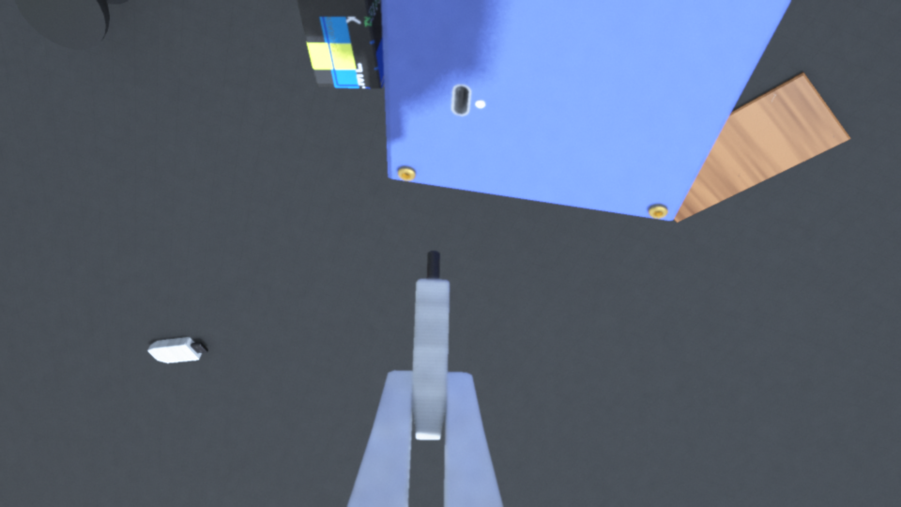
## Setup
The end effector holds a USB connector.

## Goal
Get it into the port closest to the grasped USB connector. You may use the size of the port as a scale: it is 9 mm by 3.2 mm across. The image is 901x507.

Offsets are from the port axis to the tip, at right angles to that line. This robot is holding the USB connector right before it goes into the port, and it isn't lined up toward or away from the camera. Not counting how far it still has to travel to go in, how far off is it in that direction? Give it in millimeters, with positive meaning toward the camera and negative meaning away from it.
-4.9 mm
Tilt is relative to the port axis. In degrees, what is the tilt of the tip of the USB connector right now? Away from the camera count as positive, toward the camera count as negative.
-10°
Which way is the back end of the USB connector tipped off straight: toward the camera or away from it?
The back end is tipped away from the camera.
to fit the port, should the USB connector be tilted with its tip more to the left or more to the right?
right
